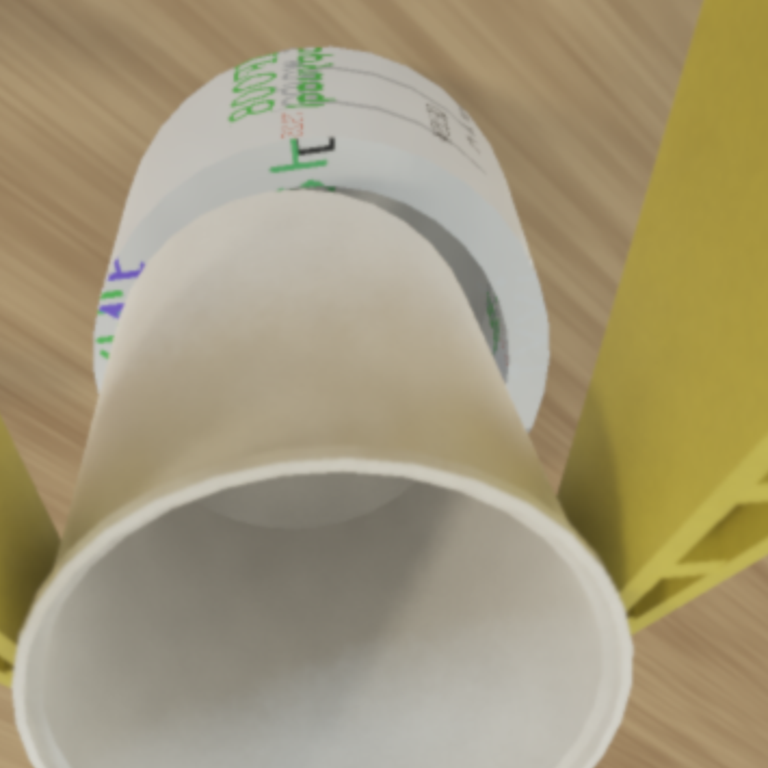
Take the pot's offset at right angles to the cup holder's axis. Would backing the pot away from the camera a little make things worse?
No

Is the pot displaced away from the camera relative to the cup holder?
No

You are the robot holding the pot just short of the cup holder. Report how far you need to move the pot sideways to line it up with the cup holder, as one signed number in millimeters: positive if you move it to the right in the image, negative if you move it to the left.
+3.9 mm

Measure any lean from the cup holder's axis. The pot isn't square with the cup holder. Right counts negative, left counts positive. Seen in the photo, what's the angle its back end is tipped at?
-3°

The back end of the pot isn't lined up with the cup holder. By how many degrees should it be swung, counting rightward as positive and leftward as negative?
-3°
